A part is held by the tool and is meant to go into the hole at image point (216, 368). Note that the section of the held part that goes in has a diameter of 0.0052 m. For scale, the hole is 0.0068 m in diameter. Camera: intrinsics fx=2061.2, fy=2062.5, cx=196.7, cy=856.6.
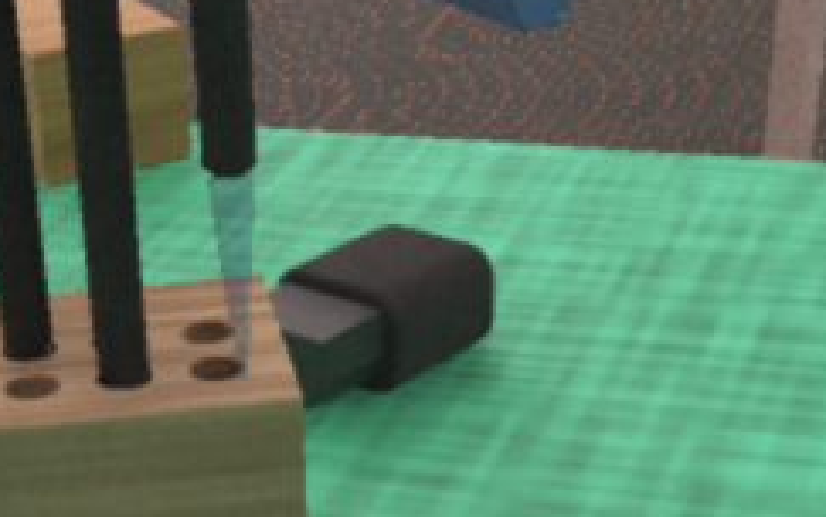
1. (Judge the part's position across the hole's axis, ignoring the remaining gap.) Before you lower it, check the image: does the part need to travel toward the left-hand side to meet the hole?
Yes

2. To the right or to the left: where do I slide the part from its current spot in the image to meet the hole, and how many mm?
To the left, 3.1 mm

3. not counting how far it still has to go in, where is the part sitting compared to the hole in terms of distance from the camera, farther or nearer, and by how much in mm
nearer, 7.0 mm

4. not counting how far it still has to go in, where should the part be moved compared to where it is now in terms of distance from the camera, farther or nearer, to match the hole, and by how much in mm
farther, 7.0 mm

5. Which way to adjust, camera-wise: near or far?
Far.
